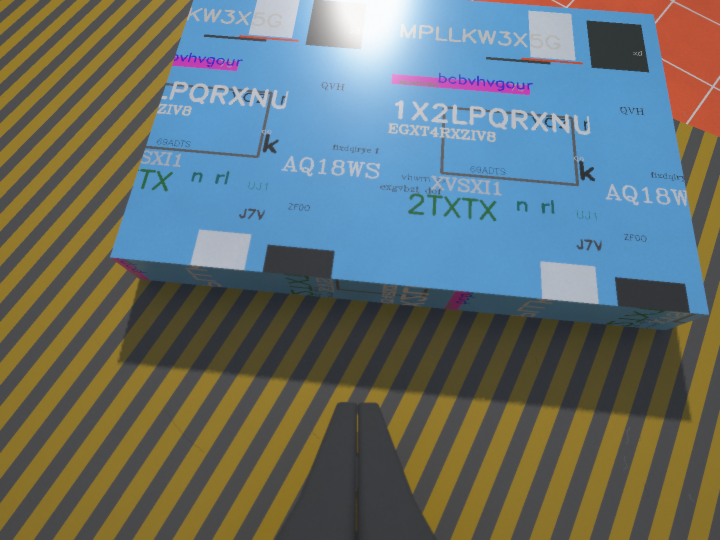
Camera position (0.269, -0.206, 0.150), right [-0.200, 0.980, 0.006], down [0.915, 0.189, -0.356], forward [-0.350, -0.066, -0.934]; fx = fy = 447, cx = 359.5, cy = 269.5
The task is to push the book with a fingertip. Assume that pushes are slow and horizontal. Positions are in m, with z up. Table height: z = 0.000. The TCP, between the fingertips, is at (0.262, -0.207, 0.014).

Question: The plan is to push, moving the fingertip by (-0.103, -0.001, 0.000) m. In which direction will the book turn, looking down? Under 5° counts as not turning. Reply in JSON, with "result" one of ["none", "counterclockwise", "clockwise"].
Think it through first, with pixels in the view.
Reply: The push goes from (357, 413) to (412, 126).
In the view, it goes mostly up.
The center of mass is at (411, 139). Projected to the push's height, it's at (412, 132).
The push's line passes through the center of mass.
Pushing up, through the center of mass, slides it with almost no turn.
Answer: {"result": "none"}
